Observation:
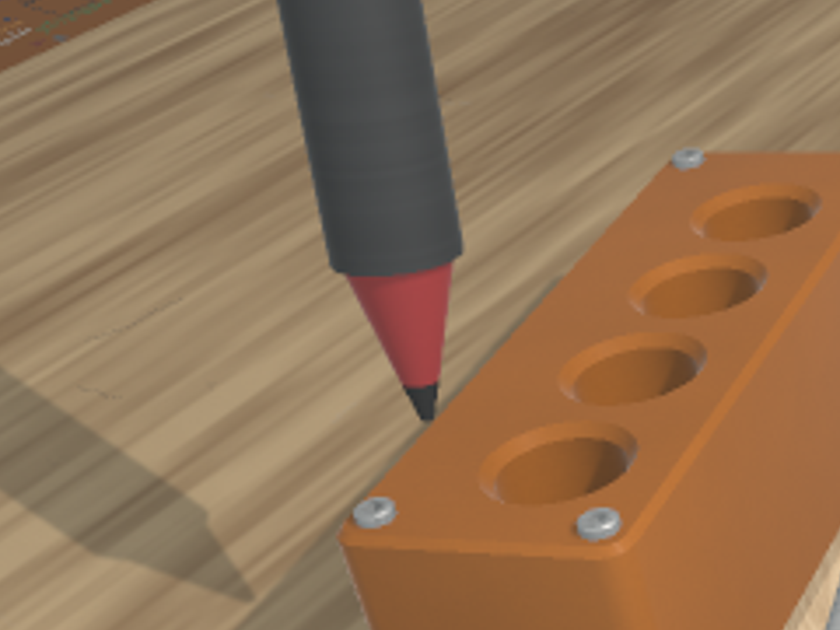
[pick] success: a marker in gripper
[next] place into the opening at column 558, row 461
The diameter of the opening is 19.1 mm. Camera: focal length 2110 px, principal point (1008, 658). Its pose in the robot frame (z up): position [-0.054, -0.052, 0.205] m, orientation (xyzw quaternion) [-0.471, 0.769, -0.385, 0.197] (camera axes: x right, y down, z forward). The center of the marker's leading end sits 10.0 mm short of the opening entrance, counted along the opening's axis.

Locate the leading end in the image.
(427, 420)

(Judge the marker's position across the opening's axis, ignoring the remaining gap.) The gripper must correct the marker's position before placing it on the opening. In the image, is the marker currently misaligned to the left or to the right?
To the left

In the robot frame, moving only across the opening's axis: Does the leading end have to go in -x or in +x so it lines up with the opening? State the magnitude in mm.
4.9 mm -x

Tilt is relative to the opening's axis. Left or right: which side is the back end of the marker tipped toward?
Right

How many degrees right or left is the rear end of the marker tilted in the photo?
6° right.

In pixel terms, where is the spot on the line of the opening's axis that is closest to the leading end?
(541, 399)

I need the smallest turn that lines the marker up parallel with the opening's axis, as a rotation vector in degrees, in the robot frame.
[-7, -6, 2]

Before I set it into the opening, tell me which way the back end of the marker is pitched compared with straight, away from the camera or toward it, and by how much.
Away from the camera by 7°

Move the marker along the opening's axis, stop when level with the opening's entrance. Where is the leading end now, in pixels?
(447, 482)

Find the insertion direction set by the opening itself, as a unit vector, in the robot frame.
[-0.12, -0.13, -0.98]

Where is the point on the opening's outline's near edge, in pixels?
(569, 493)

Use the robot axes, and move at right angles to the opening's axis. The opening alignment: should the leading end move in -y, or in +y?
-y
